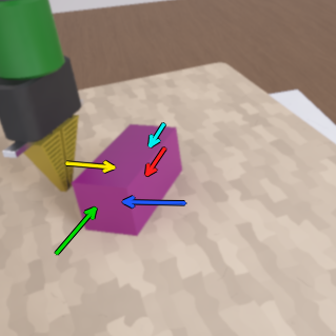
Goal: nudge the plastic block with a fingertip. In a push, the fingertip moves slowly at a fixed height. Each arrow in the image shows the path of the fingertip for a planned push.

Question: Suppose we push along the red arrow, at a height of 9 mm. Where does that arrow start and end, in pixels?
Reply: From (164, 148) to (147, 174)

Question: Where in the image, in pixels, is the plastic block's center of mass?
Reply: (133, 175)

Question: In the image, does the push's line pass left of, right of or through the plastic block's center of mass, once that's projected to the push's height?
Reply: Through it

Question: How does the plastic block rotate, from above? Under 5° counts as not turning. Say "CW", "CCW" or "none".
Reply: none
